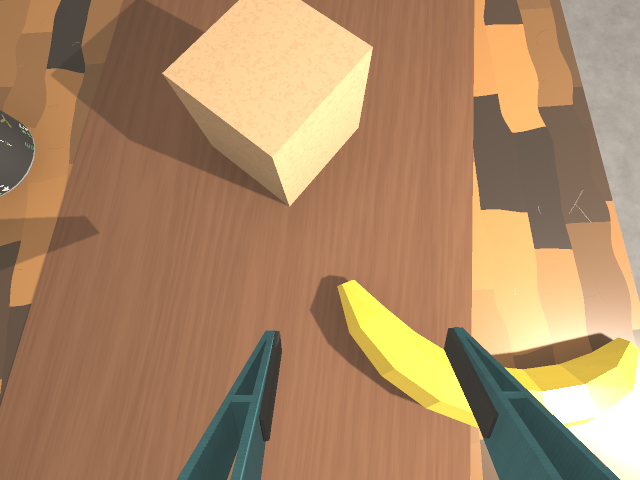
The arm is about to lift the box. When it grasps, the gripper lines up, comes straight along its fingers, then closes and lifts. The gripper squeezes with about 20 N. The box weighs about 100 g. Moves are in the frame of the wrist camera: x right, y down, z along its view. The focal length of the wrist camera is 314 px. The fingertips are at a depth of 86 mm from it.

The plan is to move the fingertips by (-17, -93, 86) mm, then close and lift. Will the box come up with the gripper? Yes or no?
No
